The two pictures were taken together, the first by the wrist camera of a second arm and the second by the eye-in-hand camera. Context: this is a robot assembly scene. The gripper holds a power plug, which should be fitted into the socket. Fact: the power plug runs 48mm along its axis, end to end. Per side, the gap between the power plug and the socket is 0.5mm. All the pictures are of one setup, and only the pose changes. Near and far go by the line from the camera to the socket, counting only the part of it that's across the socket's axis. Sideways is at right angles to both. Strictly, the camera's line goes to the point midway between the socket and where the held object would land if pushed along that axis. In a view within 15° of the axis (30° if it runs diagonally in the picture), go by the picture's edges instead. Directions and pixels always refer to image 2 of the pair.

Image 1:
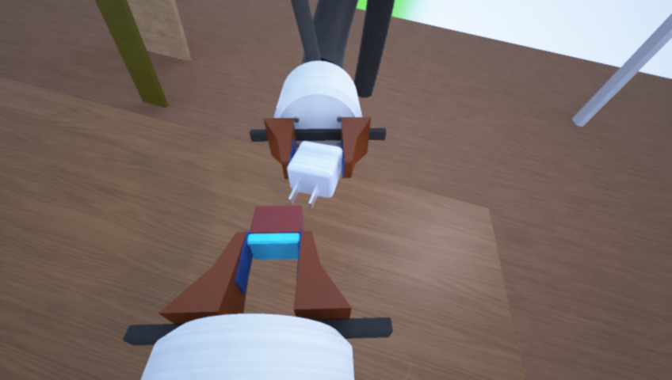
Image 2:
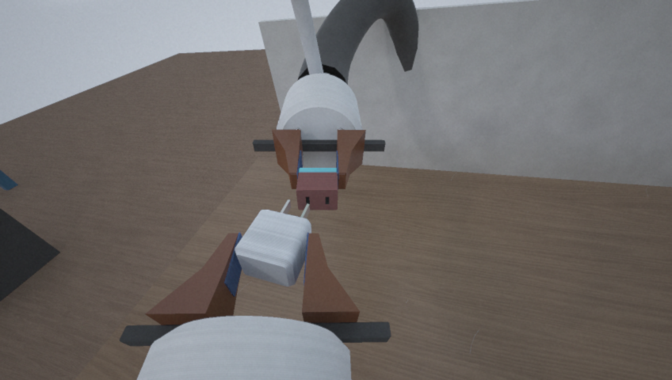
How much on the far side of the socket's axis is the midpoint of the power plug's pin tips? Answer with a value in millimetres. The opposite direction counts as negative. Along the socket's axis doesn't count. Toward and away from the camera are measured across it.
-1.2
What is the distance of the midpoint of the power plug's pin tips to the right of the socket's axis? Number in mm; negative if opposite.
-11.4
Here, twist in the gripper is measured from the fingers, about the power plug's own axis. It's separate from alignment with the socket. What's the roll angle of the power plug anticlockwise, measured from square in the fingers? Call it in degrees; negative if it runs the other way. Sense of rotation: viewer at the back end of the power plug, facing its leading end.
0
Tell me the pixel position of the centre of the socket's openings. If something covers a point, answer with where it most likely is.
(317, 200)
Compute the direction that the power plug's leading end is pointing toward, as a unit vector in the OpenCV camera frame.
[0.27, -0.64, 0.72]

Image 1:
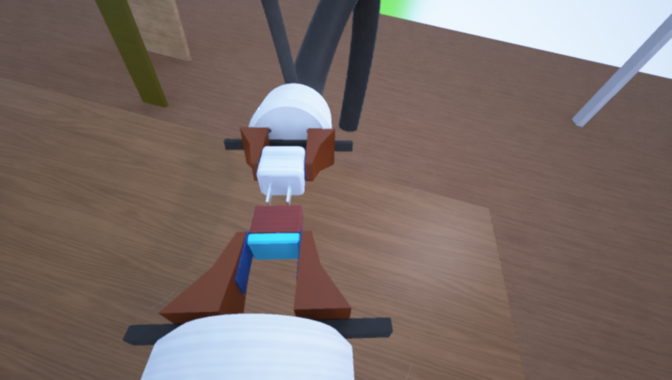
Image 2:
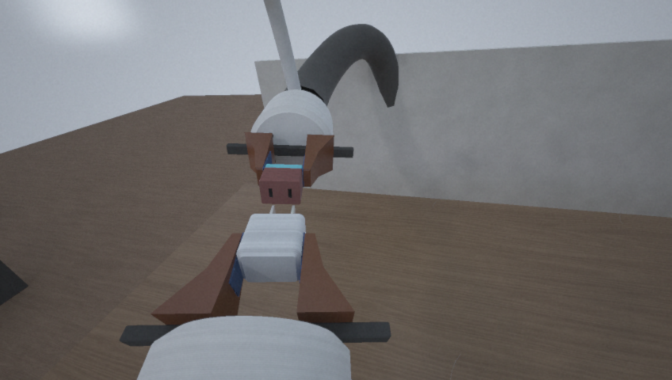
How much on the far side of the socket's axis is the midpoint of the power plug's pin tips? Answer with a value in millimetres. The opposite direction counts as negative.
3.1
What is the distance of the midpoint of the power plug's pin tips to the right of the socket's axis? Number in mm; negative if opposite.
4.7
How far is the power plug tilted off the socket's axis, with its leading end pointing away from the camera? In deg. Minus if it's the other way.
0
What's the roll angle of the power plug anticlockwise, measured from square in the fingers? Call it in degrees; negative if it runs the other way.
0
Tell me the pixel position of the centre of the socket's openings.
(280, 193)
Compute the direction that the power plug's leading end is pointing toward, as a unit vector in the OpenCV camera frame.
[-0.03, -0.56, 0.83]

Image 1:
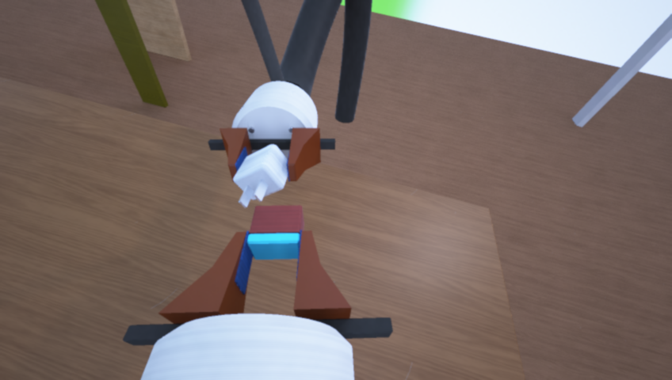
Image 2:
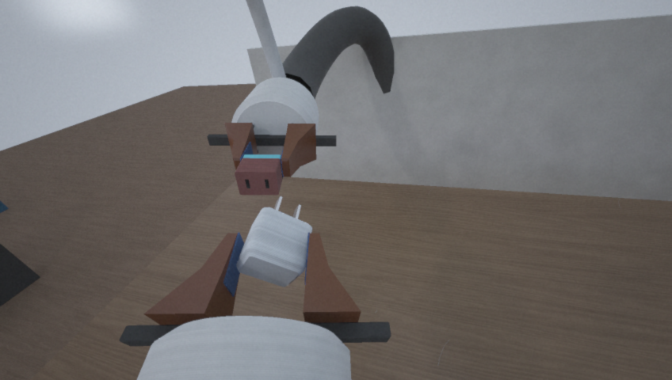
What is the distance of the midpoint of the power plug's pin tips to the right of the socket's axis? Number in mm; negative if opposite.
22.4
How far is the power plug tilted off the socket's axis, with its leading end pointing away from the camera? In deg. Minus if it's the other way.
-8
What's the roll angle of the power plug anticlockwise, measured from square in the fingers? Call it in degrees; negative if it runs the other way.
-30
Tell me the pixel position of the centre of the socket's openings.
(257, 183)
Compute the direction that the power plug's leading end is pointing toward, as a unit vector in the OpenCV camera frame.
[0.07, -0.68, 0.73]

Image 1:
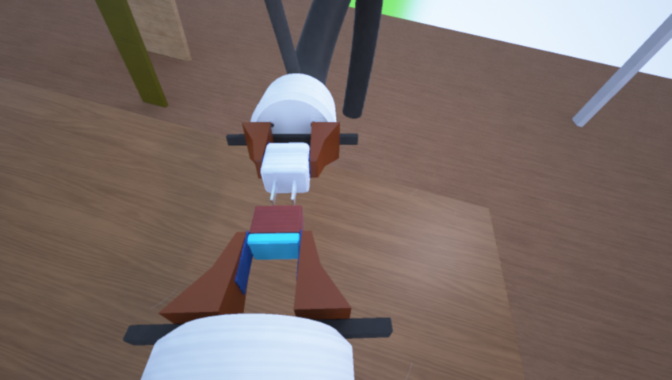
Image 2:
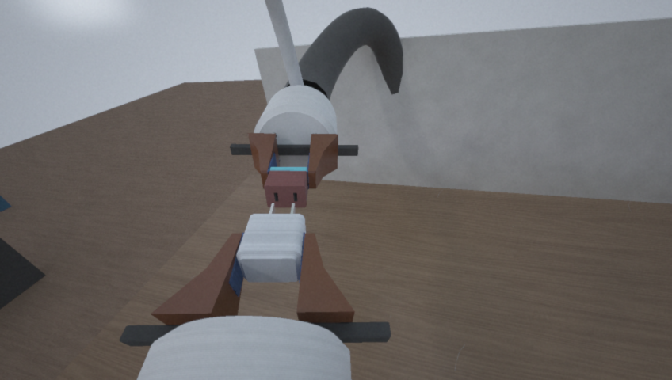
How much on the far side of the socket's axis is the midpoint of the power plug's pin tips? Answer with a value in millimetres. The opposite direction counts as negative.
0.0
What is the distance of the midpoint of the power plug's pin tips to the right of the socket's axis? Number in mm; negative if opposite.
0.0
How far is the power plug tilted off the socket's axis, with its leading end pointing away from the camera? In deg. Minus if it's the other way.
0
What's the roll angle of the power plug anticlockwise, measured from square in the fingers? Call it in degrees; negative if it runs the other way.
0
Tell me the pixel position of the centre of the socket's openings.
(285, 197)
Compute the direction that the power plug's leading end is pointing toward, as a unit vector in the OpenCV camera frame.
[-0.02, -0.60, 0.80]

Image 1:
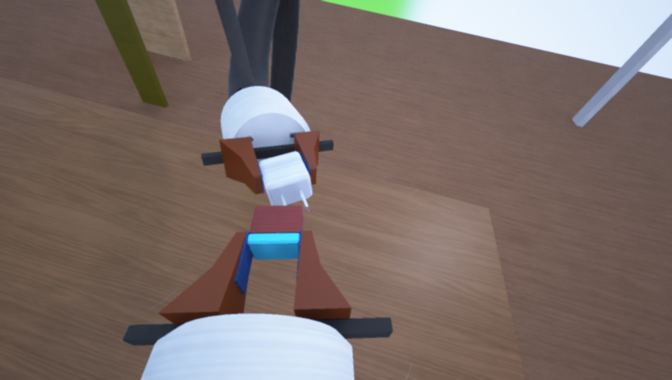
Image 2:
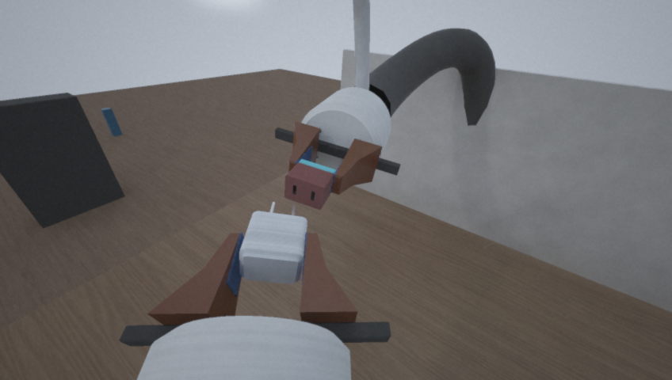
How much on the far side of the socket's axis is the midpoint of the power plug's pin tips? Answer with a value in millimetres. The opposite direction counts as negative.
11.6
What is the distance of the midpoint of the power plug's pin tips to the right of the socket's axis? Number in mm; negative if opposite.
-4.4
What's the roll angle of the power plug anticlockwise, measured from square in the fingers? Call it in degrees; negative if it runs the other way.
-10
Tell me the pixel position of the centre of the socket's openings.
(303, 193)
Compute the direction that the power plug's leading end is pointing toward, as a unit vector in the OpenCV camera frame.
[-0.02, -0.60, 0.80]
